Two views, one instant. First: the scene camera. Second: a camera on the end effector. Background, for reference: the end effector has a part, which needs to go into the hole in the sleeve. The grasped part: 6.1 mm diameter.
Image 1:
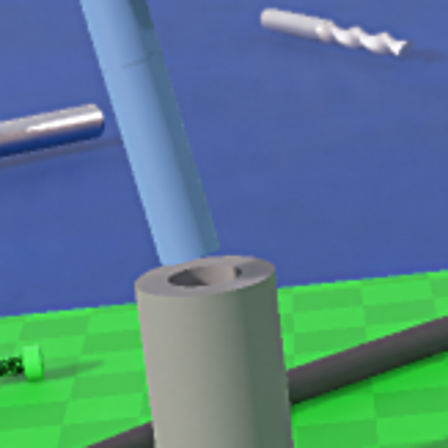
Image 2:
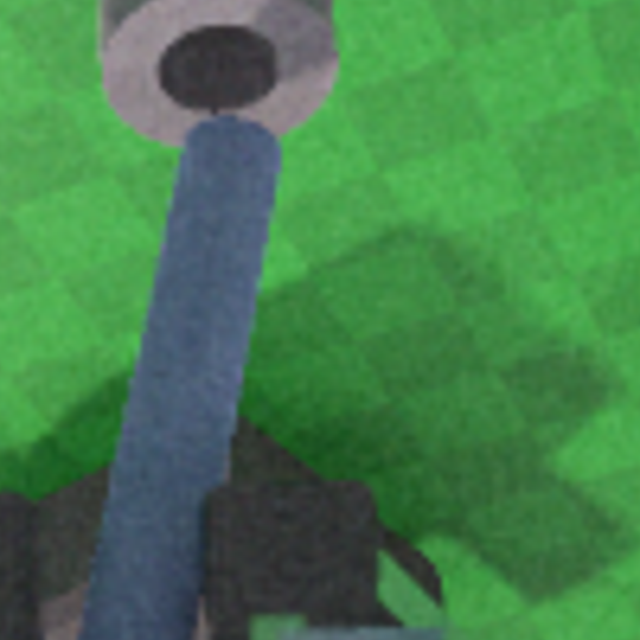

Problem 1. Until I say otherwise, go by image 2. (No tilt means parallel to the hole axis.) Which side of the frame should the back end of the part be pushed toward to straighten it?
Right
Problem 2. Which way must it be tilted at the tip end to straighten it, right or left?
left
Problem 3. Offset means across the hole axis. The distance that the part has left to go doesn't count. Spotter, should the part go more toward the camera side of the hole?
Yes
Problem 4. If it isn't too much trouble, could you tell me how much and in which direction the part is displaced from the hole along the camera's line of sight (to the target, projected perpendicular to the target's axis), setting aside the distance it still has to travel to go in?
3.8 mm away from the camera
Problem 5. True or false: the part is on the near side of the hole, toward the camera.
False
